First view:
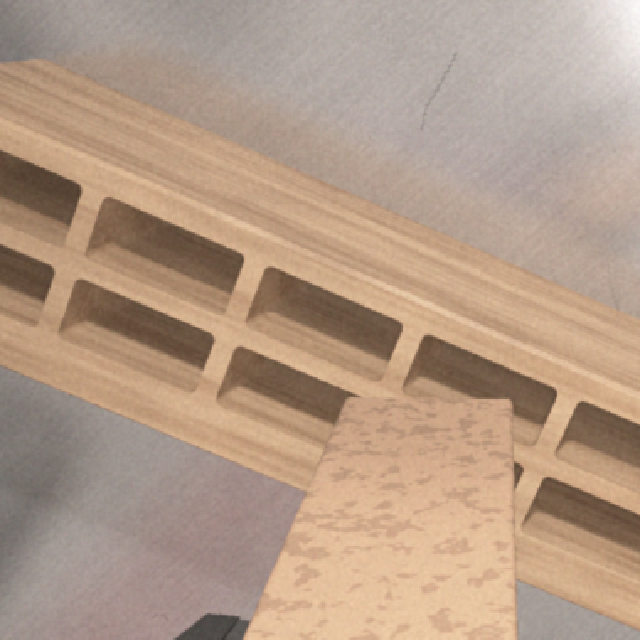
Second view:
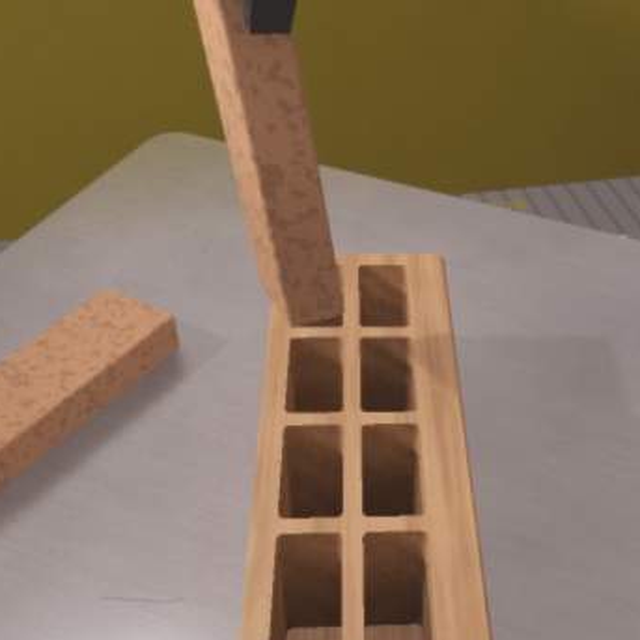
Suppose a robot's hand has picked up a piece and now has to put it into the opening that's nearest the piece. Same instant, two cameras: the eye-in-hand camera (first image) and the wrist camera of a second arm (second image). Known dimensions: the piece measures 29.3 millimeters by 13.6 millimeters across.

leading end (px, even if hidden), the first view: [428, 432]
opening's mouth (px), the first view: [479, 391]
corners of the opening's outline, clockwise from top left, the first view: [424, 331], [560, 390], [533, 449], [399, 392]
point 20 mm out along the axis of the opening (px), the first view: [452, 433]
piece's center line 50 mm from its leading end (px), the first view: [401, 574]
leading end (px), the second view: [301, 298]
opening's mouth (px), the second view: [315, 373]
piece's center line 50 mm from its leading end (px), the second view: [255, 82]
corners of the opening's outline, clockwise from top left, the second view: [289, 337], [343, 337], [343, 412], [284, 413]
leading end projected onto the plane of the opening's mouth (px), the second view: [307, 382]
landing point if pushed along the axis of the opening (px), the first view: [468, 376]

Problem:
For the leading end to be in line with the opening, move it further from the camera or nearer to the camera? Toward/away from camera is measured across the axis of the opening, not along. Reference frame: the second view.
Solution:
further

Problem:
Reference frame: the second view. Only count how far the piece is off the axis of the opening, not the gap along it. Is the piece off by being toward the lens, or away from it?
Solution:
Toward the lens, 3.3 mm.

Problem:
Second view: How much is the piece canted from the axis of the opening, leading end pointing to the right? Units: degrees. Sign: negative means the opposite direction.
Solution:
+8

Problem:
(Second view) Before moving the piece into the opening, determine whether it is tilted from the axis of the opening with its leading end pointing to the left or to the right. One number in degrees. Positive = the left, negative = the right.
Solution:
-8

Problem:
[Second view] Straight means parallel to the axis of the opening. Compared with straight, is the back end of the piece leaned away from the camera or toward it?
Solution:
Away from the camera

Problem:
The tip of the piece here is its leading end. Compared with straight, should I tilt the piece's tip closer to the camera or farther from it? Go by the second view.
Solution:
Farther from the camera.

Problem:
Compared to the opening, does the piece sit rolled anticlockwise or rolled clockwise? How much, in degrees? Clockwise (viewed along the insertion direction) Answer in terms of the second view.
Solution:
anticlockwise, 19°

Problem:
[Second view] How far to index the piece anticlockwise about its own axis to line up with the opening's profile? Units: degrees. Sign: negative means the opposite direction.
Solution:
-19

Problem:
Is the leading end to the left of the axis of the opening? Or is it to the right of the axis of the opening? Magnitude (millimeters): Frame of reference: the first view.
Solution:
left, 2.3 mm

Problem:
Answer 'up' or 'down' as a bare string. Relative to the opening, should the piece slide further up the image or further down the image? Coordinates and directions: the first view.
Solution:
down

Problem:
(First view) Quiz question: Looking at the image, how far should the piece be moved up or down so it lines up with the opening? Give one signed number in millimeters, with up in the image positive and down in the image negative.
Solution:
-3.3 mm
